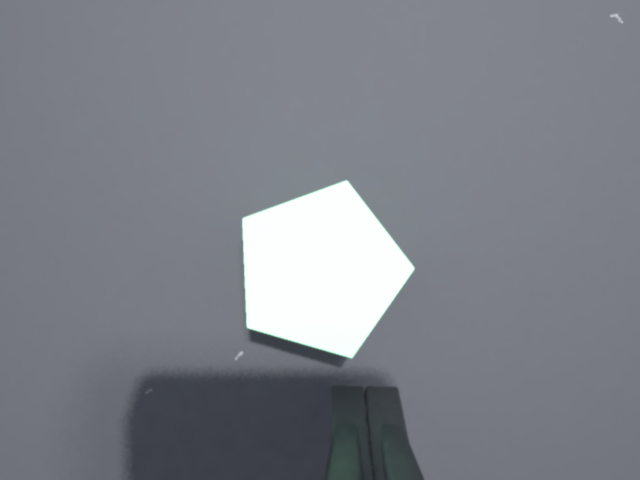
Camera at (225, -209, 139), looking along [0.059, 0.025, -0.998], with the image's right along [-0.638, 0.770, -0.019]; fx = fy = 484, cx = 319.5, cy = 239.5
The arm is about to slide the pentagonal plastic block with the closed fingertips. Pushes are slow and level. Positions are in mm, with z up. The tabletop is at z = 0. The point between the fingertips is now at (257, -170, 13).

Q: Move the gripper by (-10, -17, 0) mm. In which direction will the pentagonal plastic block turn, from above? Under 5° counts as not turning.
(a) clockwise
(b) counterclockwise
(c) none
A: c

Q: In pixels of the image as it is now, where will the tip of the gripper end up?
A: (338, 327)
